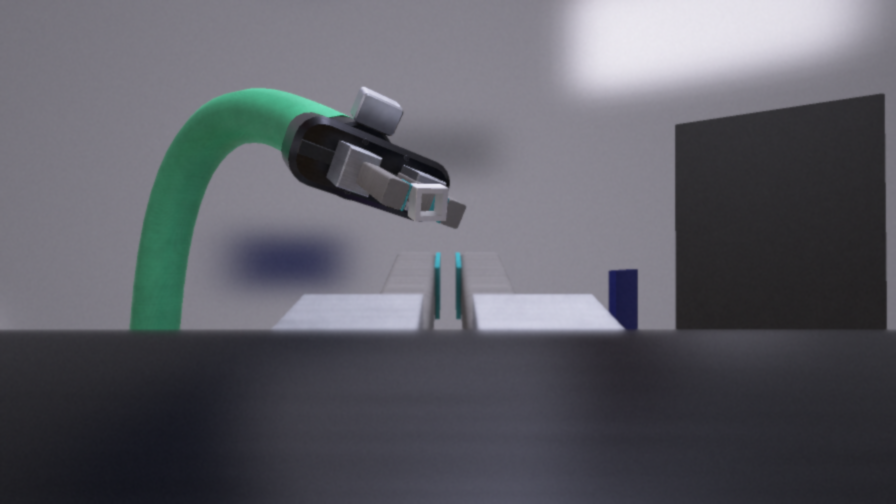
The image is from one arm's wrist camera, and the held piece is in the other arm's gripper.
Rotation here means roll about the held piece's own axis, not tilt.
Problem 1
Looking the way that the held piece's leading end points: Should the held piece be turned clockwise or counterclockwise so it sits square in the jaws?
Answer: counterclockwise
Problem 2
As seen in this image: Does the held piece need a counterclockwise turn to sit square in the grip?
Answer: no
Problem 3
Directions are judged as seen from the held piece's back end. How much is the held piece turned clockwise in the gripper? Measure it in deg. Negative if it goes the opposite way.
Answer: 19
